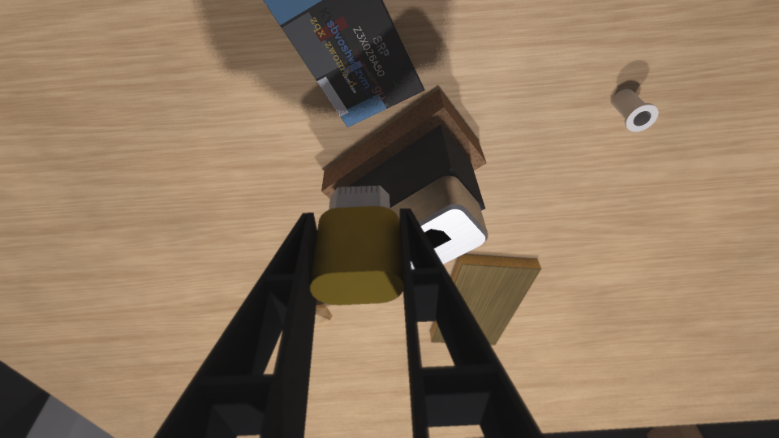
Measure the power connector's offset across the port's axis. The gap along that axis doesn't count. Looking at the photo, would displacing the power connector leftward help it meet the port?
No
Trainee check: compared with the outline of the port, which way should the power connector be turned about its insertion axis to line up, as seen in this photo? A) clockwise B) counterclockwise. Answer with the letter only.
B
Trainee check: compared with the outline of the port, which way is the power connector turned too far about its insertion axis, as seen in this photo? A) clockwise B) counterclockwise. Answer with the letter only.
A
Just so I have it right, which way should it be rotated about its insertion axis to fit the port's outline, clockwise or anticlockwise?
Anticlockwise
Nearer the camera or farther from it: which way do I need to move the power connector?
Farther from it.
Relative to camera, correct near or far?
Far
